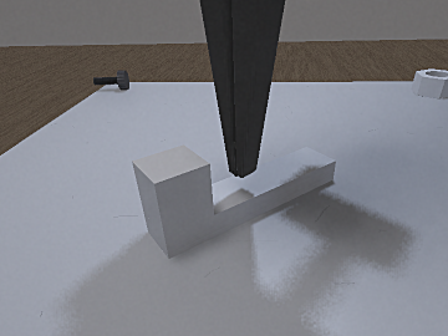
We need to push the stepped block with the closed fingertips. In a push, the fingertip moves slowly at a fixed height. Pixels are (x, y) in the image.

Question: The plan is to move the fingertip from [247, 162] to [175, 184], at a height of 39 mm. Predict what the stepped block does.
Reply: It slides, and turns clockwise by about 5° (seen from above).
